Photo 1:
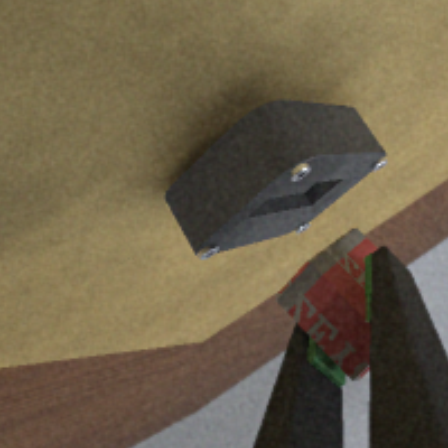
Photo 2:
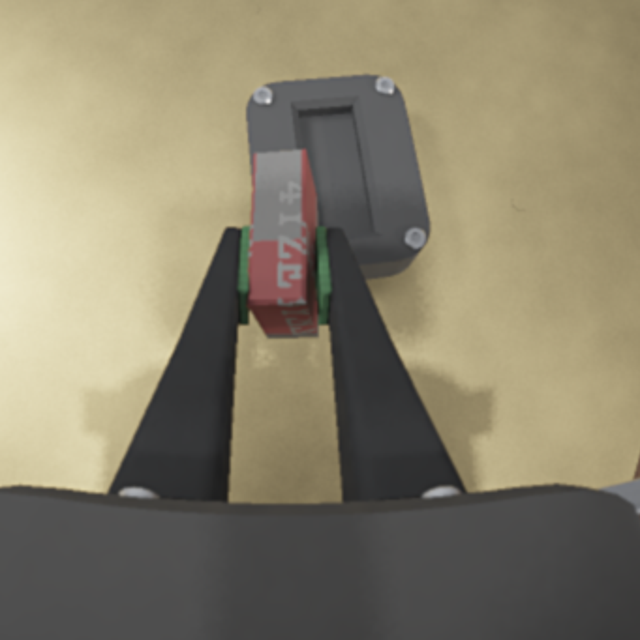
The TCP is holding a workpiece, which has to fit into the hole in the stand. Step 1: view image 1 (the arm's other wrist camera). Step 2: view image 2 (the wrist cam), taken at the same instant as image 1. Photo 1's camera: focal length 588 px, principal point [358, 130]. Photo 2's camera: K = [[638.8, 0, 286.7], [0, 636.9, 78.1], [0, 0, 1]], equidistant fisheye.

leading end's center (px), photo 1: [318, 257]
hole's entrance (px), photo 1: [299, 201]
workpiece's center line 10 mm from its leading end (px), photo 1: [349, 288]
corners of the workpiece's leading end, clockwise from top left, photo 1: [306, 261], [352, 228], [328, 254], [276, 294]
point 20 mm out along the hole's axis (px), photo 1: [335, 257]
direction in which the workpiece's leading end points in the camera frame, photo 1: [-0.72, -0.68, 0.17]
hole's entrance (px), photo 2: [335, 165]
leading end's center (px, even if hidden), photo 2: [294, 267]
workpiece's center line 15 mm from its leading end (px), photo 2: [284, 239]
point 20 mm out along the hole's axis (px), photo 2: [341, 134]
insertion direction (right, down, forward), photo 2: [-0.02, 0.52, 0.85]
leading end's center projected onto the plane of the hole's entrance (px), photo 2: [291, 289]
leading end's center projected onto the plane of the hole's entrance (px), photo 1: [269, 177]
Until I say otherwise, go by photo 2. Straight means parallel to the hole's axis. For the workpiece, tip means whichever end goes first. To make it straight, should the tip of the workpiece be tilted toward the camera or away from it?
The tip should be tilted 7° away from the camera.
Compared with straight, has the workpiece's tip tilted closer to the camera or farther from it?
Closer to the camera.
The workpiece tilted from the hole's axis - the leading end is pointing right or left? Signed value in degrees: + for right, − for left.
11
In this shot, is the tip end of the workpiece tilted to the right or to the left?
It's tilted to the right.
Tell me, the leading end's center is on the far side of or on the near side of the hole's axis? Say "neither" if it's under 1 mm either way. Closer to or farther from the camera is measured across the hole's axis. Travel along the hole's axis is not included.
near side
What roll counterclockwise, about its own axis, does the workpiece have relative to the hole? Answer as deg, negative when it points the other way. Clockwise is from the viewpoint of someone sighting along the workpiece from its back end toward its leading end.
-6
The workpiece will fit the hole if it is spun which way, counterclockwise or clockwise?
counterclockwise
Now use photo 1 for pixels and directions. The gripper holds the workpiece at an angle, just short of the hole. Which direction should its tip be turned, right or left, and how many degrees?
Right, 13 degrees
